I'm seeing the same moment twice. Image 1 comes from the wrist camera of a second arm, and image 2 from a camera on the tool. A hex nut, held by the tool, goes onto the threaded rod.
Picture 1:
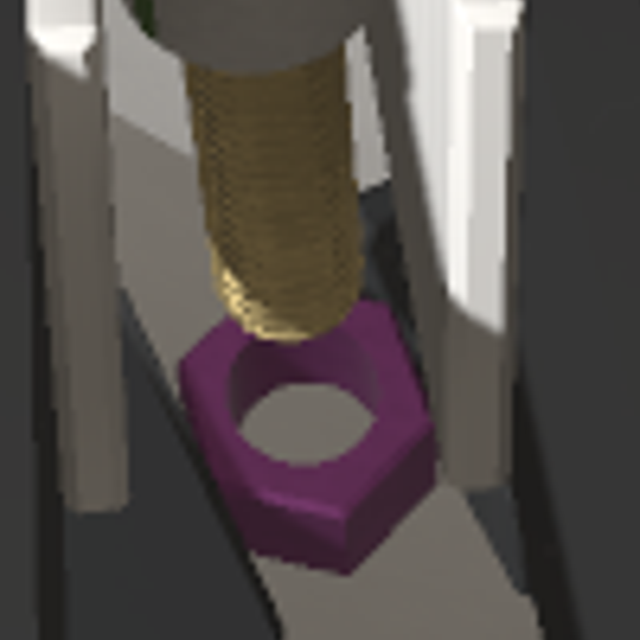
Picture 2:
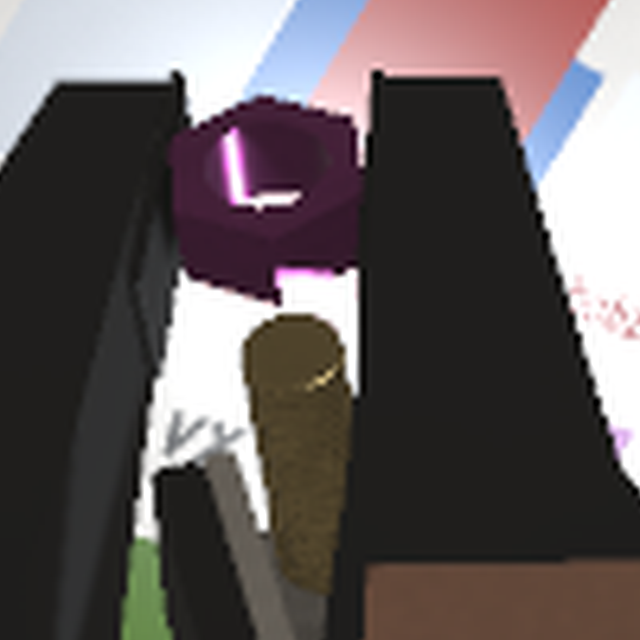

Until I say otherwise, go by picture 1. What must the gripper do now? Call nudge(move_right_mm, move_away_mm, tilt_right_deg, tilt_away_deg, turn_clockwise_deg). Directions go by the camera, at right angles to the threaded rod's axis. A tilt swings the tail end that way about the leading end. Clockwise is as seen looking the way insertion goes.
nudge(0.0, 0.0, 0, 0, 0)
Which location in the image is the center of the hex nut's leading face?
[302, 390]
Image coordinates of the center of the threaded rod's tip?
[289, 275]
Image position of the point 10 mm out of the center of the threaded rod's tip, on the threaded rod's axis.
[304, 406]
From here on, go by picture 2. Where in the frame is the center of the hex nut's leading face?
[275, 235]
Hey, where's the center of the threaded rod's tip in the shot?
[292, 347]
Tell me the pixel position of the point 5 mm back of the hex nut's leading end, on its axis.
[266, 164]
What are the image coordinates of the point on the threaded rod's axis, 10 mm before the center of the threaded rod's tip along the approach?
[273, 217]
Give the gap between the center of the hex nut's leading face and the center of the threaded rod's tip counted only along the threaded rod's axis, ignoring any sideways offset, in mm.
9
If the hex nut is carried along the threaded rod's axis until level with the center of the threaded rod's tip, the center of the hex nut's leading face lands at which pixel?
[292, 347]
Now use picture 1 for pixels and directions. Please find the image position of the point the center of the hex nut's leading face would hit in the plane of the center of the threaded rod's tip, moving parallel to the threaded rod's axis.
[289, 275]
